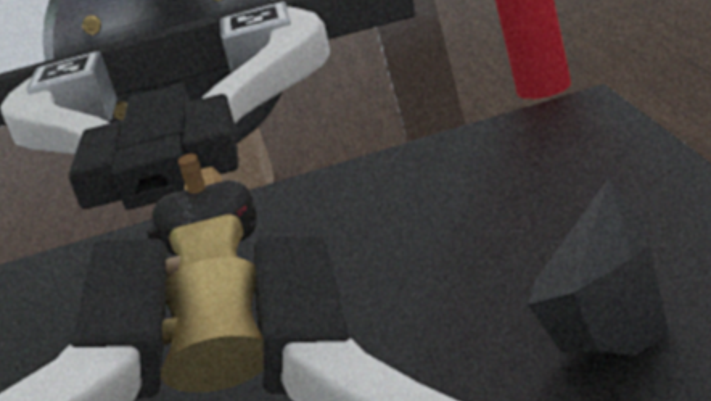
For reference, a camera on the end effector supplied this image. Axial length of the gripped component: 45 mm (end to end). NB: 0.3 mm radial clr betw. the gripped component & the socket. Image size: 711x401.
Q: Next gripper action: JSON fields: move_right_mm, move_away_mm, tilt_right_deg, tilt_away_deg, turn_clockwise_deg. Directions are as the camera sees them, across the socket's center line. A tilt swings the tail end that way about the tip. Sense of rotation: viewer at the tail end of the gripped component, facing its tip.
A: {"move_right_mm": -8.2, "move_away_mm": 12.8, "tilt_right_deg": -2, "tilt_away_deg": -2, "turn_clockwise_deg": -1}
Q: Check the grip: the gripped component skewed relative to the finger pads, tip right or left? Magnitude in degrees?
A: 2.2 degrees left
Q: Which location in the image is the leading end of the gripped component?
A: [201, 175]
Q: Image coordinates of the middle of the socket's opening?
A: [151, 183]
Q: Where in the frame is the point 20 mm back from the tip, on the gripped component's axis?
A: [207, 243]
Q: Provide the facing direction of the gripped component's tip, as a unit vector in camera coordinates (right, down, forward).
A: [-0.10, -0.46, 0.88]
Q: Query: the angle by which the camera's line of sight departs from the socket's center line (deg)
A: 25.6
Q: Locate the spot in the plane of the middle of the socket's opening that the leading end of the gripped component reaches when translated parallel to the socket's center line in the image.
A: [202, 122]
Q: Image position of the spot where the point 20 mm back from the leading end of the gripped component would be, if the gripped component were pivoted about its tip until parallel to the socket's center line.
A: [201, 237]
